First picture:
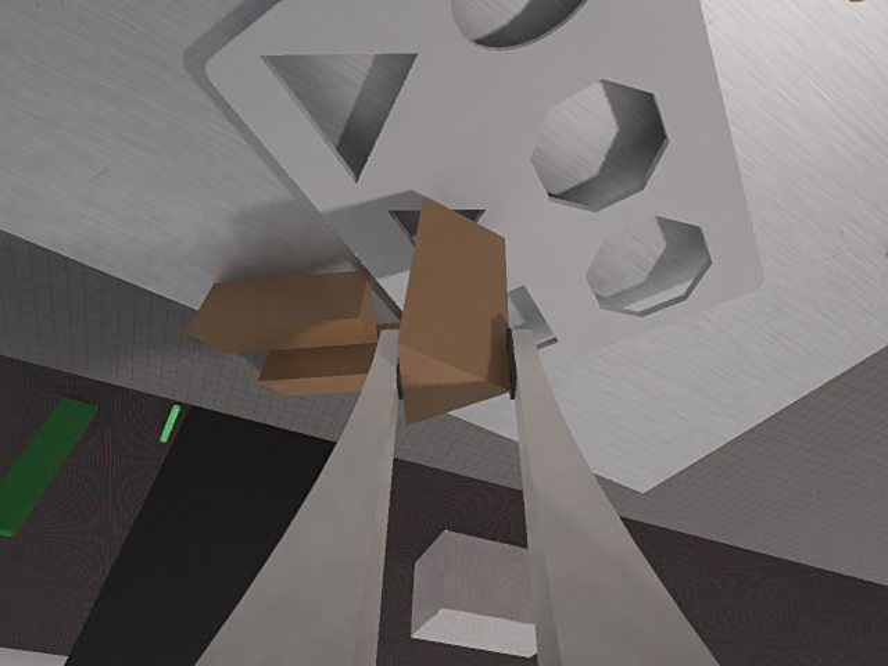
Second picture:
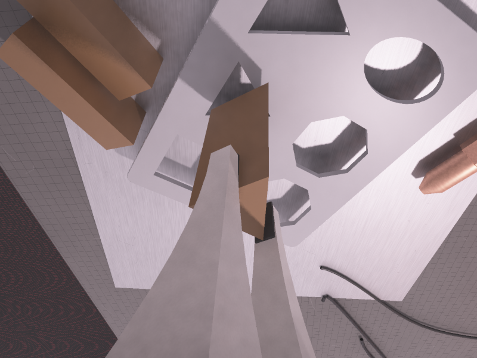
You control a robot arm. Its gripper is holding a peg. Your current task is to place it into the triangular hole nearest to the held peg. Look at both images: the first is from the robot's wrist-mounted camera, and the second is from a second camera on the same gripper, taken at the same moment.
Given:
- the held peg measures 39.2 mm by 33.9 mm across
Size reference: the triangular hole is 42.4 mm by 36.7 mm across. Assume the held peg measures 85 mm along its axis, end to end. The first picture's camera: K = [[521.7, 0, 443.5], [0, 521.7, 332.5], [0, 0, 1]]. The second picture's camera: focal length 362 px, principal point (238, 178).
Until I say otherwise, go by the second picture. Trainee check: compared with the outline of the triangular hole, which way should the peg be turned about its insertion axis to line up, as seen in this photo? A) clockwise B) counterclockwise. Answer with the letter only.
B
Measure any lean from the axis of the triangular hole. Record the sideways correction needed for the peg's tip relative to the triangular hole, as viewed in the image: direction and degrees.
Left, 3°
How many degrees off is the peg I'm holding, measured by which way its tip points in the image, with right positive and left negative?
3°
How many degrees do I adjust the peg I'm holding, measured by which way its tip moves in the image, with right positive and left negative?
-3°
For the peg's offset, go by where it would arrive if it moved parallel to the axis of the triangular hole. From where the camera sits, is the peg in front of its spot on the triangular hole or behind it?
behind
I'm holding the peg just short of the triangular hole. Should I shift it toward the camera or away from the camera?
I should shift it toward the camera.
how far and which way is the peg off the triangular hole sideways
6 mm right
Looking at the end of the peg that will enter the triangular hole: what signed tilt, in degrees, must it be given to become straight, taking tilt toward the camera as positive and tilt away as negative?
2°
